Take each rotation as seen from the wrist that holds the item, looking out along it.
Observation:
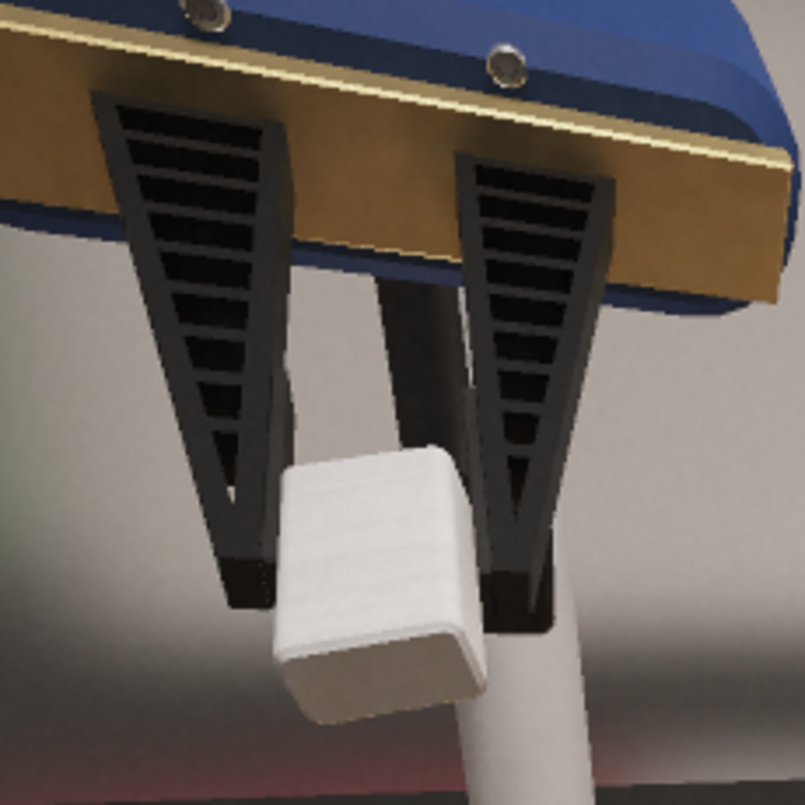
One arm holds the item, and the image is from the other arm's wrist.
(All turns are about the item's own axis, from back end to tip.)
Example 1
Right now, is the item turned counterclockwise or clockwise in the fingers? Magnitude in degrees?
16° clockwise
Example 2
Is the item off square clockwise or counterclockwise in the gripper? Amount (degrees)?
16° clockwise
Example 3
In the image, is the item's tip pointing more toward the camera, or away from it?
Toward
